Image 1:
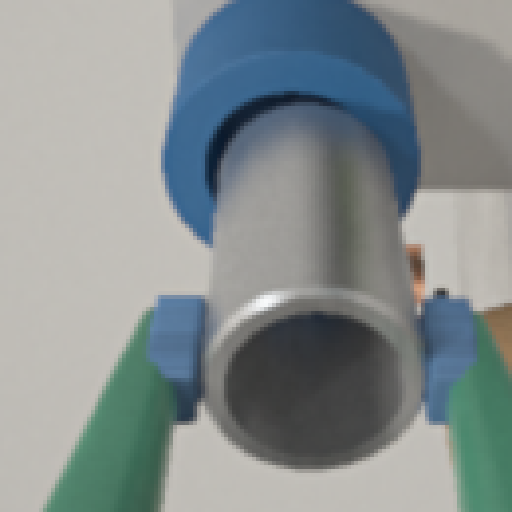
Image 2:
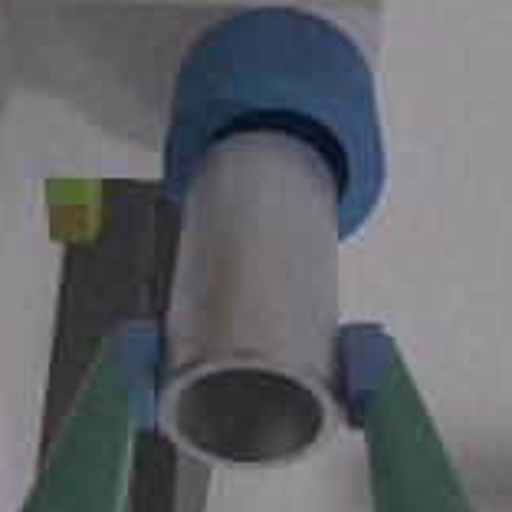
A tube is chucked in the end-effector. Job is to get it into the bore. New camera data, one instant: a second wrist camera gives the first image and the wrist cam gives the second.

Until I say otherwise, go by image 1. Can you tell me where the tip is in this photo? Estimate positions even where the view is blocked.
(305, 182)
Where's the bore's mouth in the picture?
(292, 169)
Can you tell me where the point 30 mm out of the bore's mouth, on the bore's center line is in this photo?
(291, 278)
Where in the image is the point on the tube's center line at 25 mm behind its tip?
(309, 266)
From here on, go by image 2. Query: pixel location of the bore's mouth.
(273, 174)
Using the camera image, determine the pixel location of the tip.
(262, 191)
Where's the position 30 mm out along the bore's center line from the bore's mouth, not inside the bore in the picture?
(272, 278)
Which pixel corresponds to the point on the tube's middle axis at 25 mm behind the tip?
(256, 287)
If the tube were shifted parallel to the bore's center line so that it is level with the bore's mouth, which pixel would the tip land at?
(262, 176)
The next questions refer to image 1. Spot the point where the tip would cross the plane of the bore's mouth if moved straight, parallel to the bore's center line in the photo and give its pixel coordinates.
(305, 167)
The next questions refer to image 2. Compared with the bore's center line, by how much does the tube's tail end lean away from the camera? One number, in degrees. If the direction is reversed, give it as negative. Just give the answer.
3.3
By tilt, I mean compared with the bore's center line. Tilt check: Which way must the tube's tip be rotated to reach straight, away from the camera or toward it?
The tip must be rotated 3.3° away from the camera.
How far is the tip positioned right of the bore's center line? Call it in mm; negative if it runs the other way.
-2.1
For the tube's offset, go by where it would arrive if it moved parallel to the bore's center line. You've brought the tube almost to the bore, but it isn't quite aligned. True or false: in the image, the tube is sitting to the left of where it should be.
True
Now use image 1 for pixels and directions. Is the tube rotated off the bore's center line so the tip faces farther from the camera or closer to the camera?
Farther
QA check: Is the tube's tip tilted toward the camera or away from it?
The tip is tilted 3.3° away from the camera.
